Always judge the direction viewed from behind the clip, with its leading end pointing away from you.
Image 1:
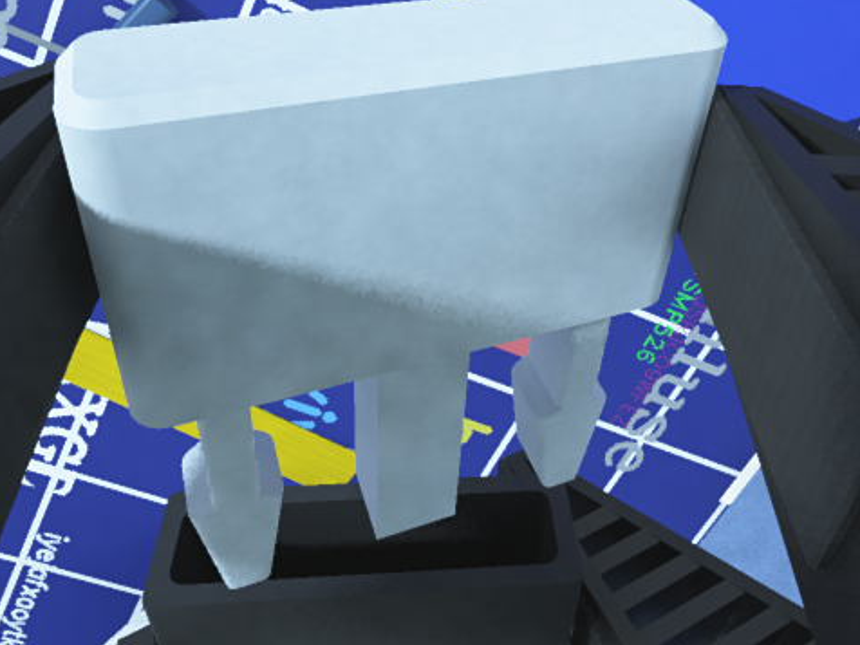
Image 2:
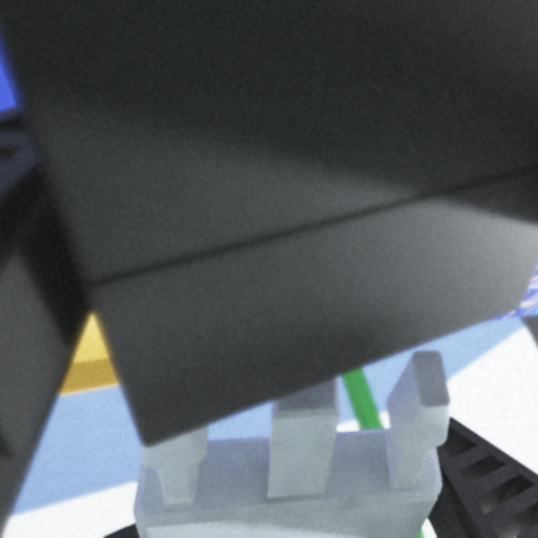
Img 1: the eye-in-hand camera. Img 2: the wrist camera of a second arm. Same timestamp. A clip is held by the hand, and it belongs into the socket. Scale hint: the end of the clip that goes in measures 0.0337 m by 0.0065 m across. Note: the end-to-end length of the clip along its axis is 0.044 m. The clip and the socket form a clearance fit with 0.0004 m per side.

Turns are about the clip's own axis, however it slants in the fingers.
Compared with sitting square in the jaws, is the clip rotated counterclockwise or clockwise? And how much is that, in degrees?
counterclockwise, 20°

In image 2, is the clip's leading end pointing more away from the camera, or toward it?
toward
